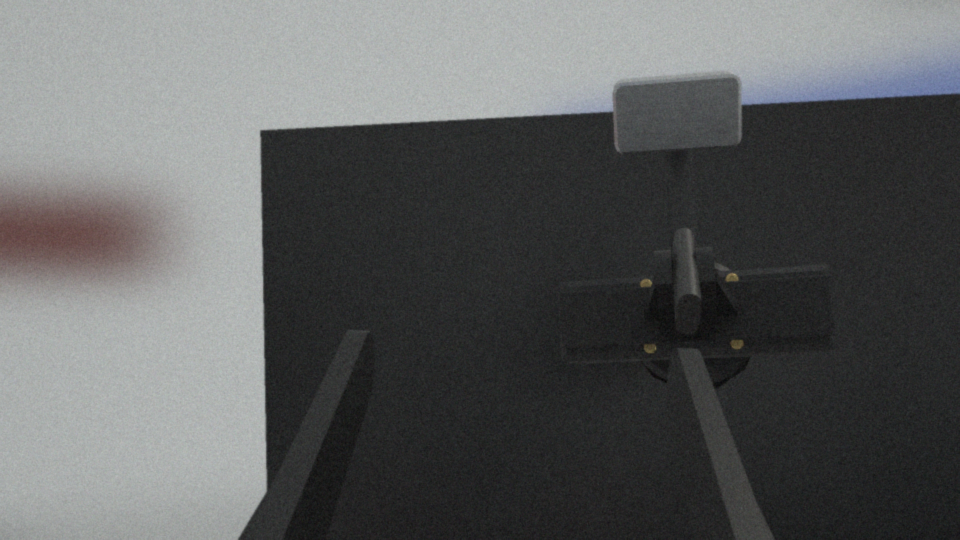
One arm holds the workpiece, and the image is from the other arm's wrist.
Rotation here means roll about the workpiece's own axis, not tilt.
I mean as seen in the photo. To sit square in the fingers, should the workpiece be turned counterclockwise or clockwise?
counterclockwise
